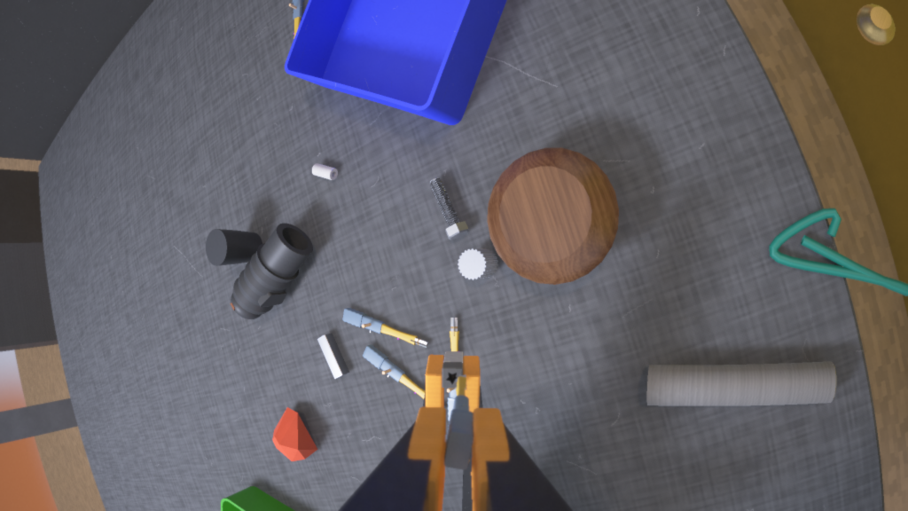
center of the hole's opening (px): (452, 378)
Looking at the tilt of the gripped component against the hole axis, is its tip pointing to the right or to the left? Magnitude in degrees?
0°
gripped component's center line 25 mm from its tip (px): (460, 398)
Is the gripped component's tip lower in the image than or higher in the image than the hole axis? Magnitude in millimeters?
0.1 mm higher
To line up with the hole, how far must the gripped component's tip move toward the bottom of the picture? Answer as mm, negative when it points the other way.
0.1
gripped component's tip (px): (461, 378)
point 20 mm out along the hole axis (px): (450, 393)
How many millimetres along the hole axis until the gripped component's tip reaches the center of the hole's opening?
Unclear from nearly end-on: probably 0 to 8 mm. A look from the side would help.
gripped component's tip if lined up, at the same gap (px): (452, 378)
